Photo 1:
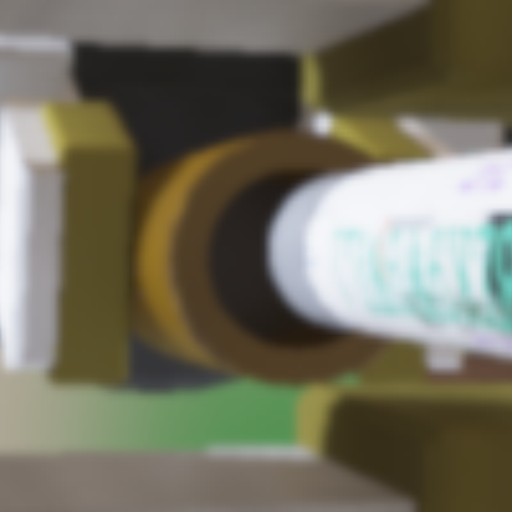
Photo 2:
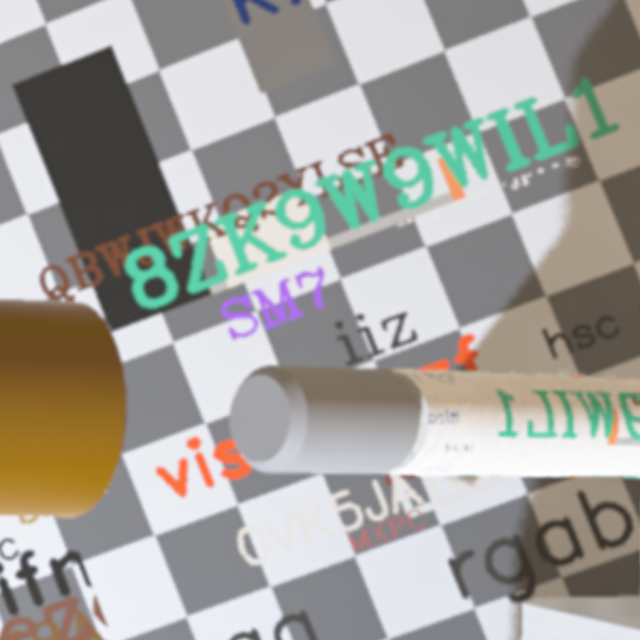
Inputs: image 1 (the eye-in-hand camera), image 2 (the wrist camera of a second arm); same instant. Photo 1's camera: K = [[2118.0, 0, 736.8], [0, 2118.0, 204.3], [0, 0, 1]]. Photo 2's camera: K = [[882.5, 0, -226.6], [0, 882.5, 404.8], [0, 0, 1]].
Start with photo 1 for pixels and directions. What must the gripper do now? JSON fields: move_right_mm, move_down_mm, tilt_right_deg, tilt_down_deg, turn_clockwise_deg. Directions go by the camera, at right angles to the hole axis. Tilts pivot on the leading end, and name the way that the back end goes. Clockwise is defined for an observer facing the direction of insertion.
{"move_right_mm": 0.5, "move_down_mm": 0.6, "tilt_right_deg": 0, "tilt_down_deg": 0, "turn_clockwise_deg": 0}
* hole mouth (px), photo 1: [299, 258]
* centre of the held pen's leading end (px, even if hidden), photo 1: [344, 250]
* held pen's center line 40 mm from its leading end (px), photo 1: [498, 253]
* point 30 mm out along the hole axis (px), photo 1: [384, 258]
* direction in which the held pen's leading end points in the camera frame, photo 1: [-0.38, 0.02, 0.92]
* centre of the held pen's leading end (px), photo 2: [258, 418]
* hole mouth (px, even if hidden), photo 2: [71, 409]
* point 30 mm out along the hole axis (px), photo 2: [348, 415]
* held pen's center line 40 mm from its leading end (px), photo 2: [597, 425]
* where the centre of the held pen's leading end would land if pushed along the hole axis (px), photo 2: [74, 414]
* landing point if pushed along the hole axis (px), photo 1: [293, 251]
